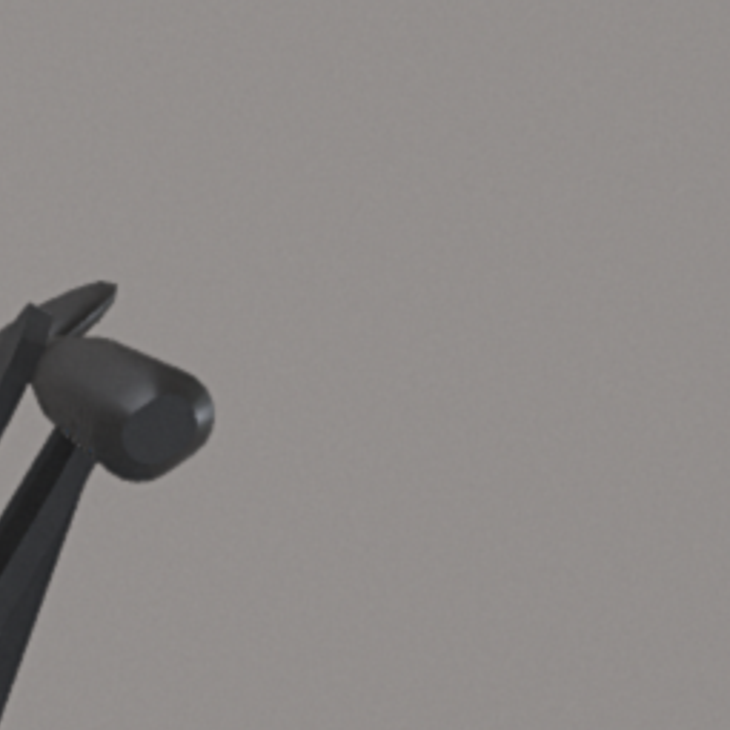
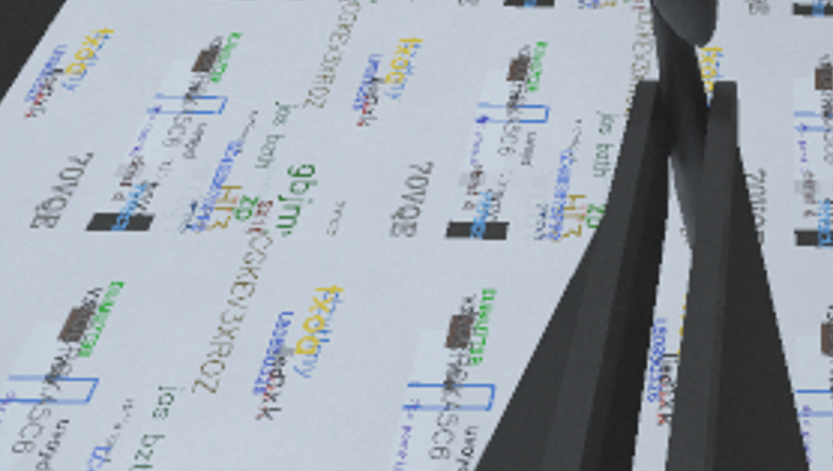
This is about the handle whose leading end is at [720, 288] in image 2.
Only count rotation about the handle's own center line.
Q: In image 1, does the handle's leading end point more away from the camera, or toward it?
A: Toward
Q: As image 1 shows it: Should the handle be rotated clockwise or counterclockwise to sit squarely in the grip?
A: Counterclockwise
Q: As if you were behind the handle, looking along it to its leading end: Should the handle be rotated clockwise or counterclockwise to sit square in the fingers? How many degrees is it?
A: Clockwise, 28°
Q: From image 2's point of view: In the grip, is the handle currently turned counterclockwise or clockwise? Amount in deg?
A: Counterclockwise, 28°
